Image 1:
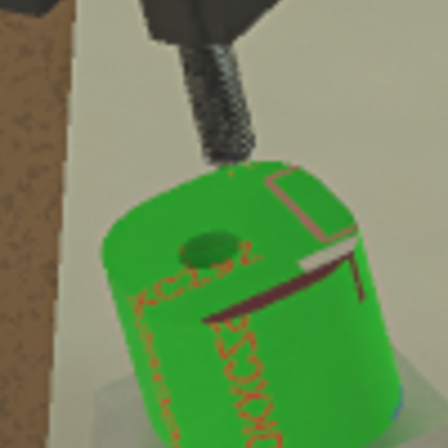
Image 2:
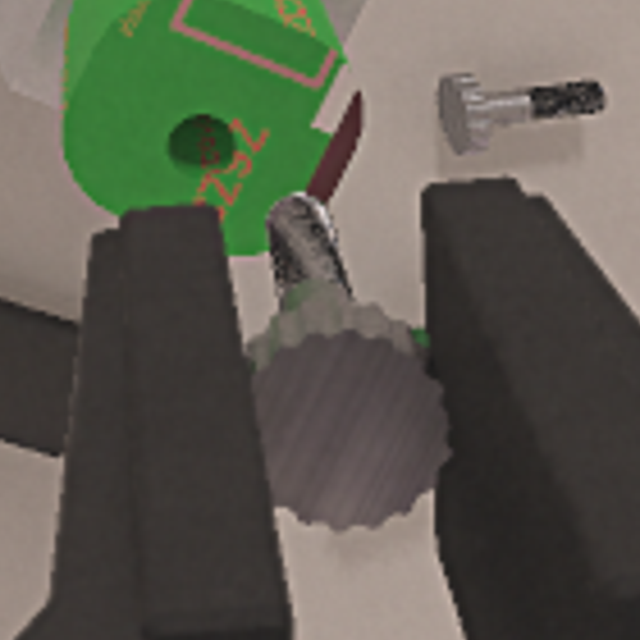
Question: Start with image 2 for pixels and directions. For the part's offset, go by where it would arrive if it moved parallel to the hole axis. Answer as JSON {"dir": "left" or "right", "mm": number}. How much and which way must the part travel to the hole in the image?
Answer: {"dir": "left", "mm": 6}
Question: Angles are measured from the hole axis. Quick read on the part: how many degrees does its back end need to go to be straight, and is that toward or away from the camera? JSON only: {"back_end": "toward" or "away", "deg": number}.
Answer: {"back_end": "away", "deg": 6}
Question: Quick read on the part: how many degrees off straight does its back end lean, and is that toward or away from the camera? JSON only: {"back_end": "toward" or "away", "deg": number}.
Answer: {"back_end": "toward", "deg": 6}
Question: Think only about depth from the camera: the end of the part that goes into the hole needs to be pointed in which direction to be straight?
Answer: Toward the camera
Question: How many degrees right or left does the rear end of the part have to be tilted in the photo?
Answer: 2° right.
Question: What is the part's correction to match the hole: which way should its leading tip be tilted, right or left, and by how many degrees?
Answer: Left, 2 degrees
